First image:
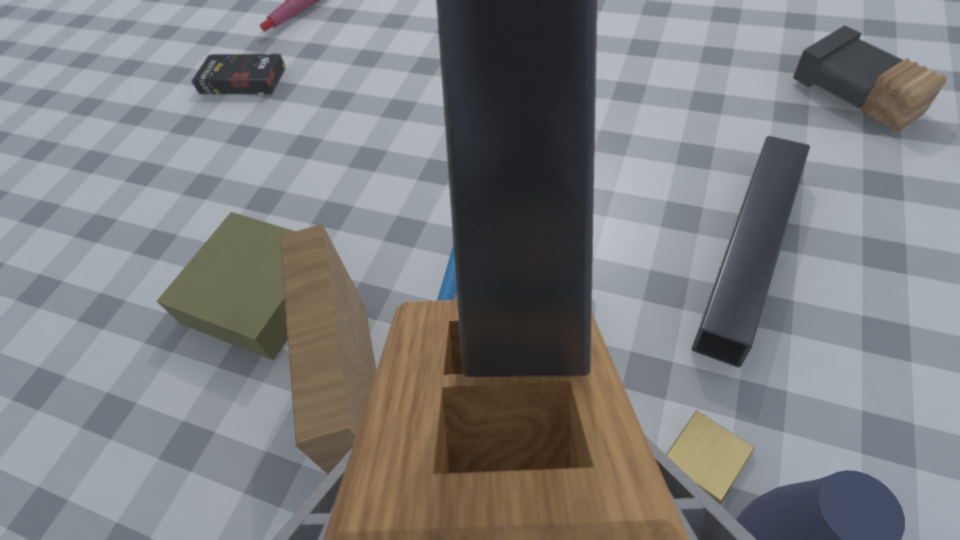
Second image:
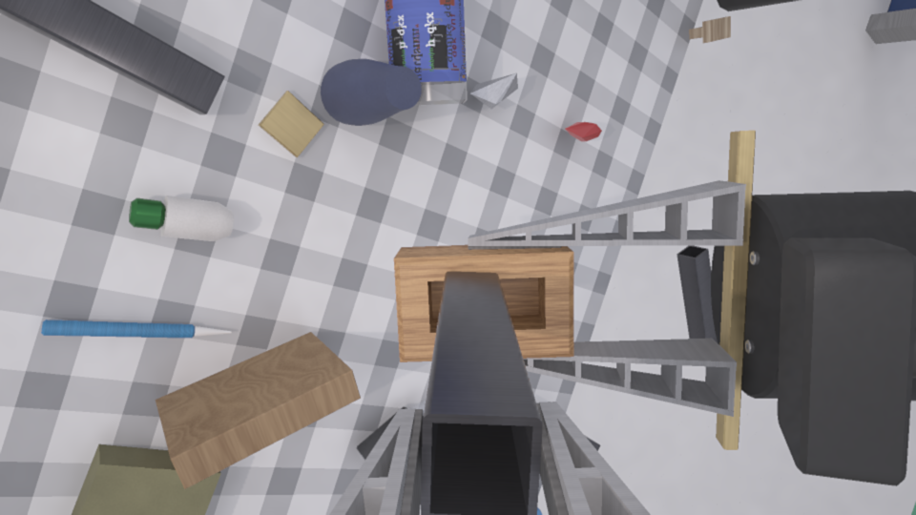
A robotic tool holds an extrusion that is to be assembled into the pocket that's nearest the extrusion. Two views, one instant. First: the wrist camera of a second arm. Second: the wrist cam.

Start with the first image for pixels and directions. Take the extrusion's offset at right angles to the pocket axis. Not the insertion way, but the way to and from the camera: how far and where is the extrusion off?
5.8 mm too close to the camera
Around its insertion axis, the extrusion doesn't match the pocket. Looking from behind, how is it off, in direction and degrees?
Clockwise by 4°
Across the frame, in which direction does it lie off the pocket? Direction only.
right
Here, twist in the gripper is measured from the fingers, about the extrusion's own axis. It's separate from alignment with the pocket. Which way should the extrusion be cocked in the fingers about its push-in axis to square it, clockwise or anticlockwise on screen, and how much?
anticlockwise, 5°
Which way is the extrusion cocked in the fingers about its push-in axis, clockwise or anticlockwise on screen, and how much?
clockwise, 5°
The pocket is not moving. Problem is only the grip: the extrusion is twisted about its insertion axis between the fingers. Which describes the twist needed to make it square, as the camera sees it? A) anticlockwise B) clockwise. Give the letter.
A
